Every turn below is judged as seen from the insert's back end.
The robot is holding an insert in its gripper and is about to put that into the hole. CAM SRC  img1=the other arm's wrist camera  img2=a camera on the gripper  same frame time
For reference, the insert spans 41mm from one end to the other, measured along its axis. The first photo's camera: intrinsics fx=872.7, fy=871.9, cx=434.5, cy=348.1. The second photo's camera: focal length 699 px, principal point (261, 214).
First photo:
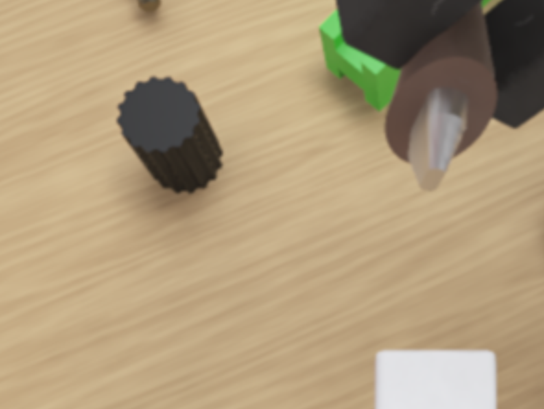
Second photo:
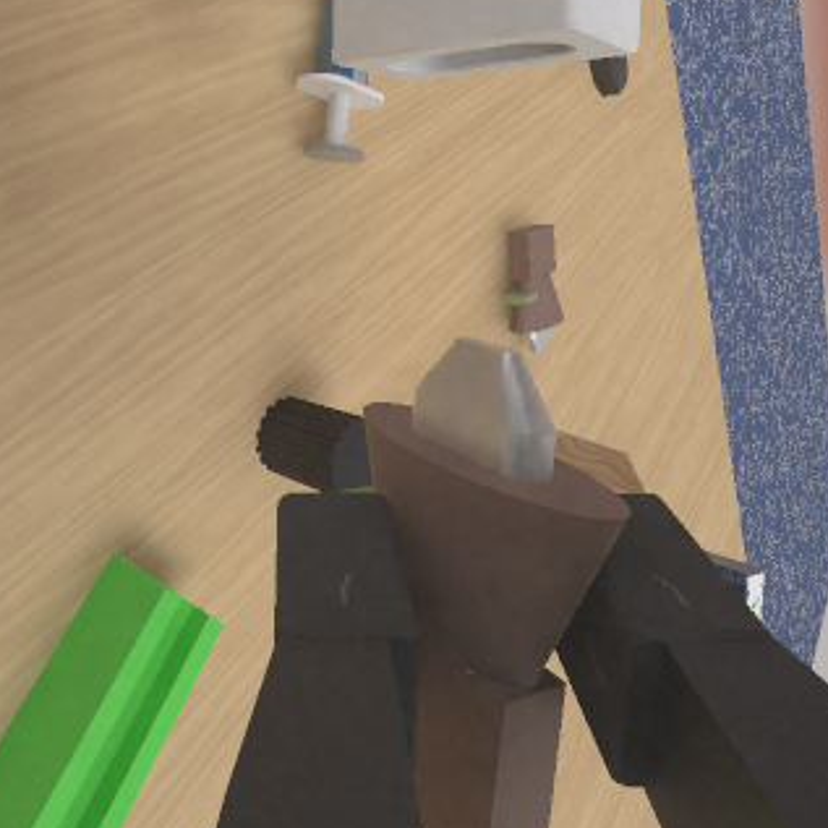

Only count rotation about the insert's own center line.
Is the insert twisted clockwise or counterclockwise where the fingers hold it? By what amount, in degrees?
Clockwise, 31 degrees
